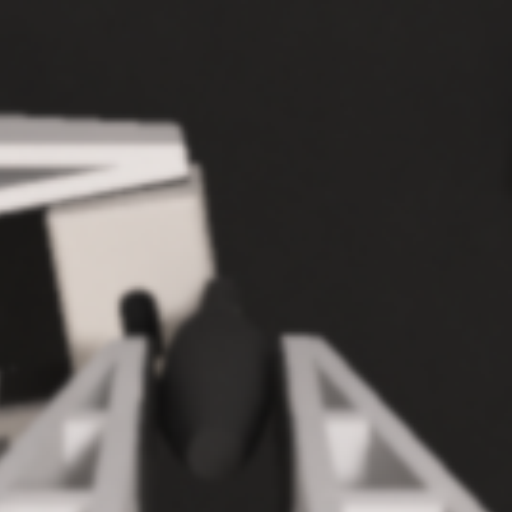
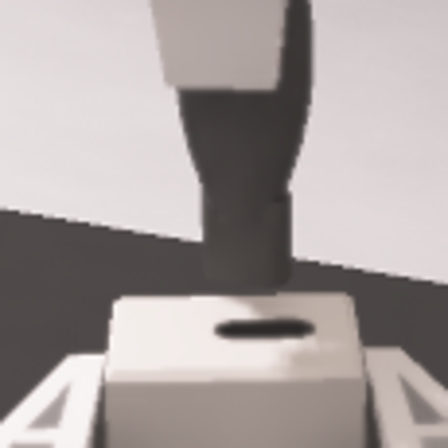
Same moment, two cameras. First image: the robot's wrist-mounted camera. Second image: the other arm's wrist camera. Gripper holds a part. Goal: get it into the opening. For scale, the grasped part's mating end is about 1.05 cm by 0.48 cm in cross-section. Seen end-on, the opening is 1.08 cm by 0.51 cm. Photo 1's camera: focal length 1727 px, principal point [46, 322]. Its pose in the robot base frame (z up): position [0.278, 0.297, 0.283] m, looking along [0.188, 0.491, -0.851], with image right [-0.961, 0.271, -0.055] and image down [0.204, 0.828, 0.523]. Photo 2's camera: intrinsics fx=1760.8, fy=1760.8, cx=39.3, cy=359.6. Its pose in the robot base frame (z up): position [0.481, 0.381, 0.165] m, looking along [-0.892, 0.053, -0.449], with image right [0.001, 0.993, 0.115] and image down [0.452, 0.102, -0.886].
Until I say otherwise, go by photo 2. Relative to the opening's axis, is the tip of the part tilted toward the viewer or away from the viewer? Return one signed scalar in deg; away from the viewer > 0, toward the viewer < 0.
0

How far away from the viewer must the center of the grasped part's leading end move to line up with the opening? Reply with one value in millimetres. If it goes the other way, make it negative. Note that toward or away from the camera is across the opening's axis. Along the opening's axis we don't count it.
-10

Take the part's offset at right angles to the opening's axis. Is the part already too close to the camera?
No

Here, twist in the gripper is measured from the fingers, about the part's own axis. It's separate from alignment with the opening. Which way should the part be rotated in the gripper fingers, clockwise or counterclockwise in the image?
Counterclockwise

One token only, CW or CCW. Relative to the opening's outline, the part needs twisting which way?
CCW

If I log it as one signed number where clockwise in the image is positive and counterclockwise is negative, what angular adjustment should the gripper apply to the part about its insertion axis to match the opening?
-24°
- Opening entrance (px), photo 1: [141, 327]
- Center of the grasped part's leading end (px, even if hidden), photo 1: [214, 311]
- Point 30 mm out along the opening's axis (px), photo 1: [132, 419]
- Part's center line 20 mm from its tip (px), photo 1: [214, 369]
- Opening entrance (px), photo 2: [264, 329]
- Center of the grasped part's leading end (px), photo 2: [247, 275]
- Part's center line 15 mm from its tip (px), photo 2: [245, 150]
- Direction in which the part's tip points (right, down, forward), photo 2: [0.07, 0.90, 0.44]
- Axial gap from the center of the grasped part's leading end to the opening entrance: 2 mm
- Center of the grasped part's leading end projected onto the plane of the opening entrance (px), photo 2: [247, 291]
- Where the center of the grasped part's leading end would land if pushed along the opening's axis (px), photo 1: [214, 305]
